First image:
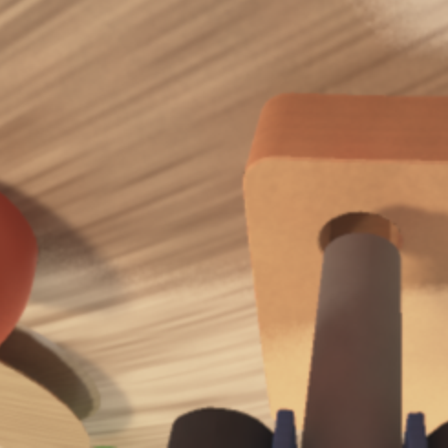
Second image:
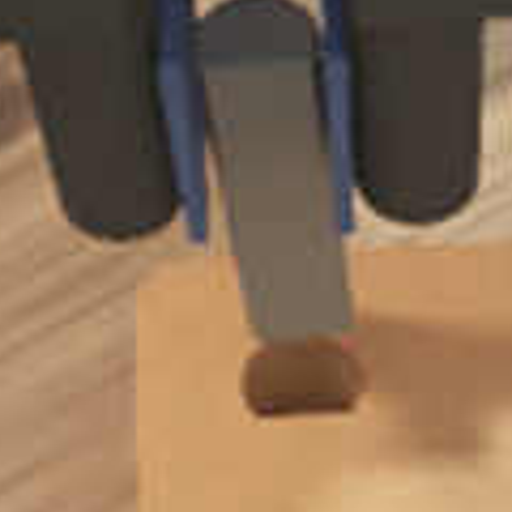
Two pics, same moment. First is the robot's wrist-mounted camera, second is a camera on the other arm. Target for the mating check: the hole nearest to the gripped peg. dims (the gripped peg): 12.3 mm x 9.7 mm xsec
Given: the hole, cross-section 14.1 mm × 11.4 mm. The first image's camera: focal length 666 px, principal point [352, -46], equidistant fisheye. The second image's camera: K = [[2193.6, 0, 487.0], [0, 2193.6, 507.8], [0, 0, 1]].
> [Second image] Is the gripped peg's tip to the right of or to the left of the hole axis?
Right

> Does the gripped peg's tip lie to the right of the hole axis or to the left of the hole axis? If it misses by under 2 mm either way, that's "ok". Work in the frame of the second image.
ok

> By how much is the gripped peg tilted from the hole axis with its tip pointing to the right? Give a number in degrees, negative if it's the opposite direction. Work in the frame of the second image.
1

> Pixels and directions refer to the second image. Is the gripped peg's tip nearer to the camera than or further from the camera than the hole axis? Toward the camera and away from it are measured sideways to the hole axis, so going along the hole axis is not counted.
Further

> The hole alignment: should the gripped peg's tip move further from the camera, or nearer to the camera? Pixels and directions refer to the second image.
Nearer
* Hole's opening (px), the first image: [360, 242]
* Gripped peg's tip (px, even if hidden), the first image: [362, 257]
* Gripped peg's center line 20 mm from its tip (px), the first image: [356, 356]
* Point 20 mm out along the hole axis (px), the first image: [357, 332]
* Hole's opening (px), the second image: [302, 381]
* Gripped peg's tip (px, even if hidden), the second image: [300, 314]
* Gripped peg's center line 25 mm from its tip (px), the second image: [280, 191]
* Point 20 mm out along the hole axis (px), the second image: [290, 291]
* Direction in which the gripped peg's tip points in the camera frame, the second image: [0.01, 0.44, 0.90]
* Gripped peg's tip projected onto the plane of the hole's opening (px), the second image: [304, 349]
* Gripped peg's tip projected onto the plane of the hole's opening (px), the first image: [363, 224]
